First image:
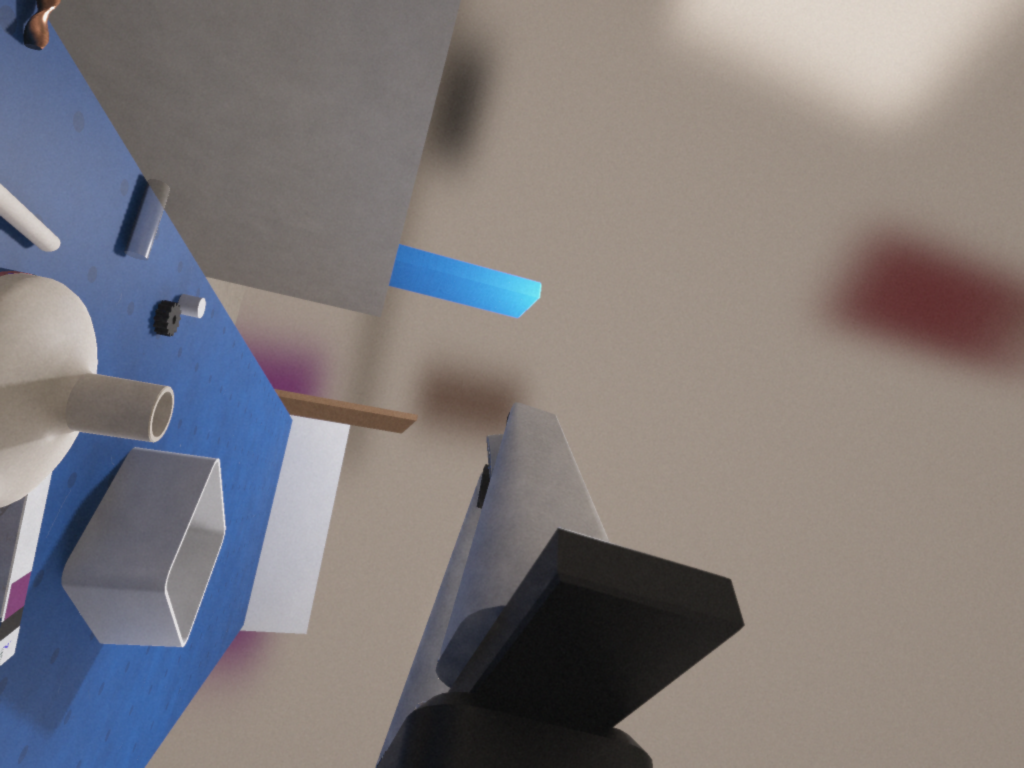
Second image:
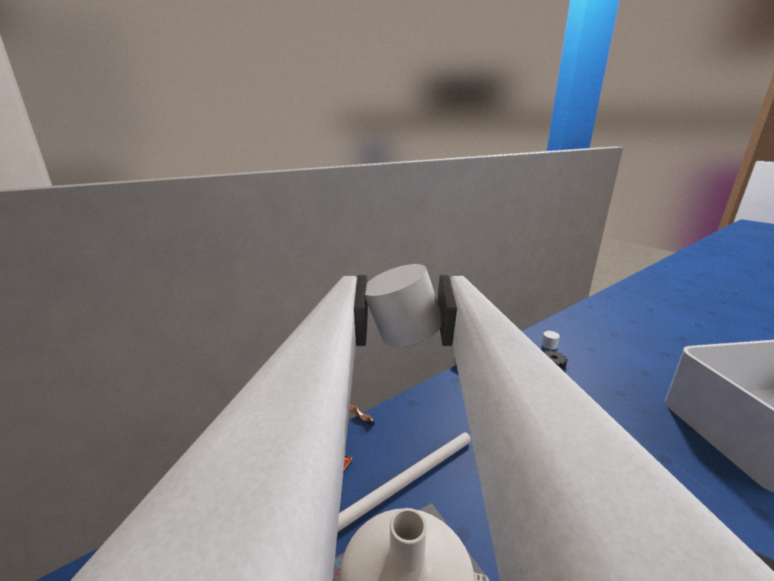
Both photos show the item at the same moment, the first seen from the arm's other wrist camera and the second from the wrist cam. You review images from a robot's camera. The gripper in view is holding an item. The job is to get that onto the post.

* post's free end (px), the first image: (162, 414)
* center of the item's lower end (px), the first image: (489, 466)
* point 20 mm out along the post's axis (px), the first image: (258, 429)
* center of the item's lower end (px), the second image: (412, 328)
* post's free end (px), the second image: (408, 524)
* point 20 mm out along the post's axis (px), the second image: (409, 483)
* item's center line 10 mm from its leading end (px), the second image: (400, 295)
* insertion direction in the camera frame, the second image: [0.00, 0.92, 0.40]
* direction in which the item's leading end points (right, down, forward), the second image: [0.34, 0.87, 0.35]
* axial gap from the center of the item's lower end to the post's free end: 78 mm
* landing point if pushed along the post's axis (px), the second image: (406, 527)
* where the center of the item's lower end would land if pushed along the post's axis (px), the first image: (160, 414)
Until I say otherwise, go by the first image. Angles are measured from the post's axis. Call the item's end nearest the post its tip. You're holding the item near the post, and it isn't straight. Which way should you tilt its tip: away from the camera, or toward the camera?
toward
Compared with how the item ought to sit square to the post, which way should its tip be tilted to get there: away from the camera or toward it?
Toward it
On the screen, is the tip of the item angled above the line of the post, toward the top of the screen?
No
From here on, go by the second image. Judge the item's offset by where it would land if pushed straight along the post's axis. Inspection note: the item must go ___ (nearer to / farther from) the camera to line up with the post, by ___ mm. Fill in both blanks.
Farther from, 1 mm
